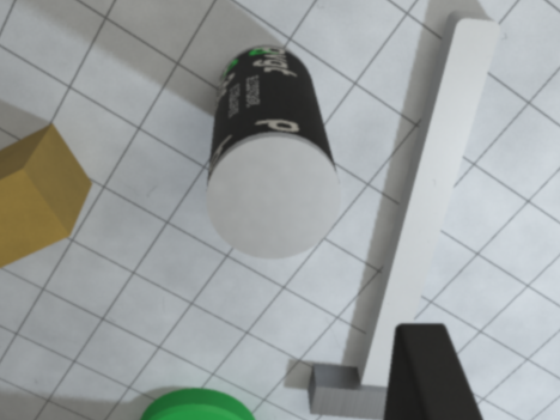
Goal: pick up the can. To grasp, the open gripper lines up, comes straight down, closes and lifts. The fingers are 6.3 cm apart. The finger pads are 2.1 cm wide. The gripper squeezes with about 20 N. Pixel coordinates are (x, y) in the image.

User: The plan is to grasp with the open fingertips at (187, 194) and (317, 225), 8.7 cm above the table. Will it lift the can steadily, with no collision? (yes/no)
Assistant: no
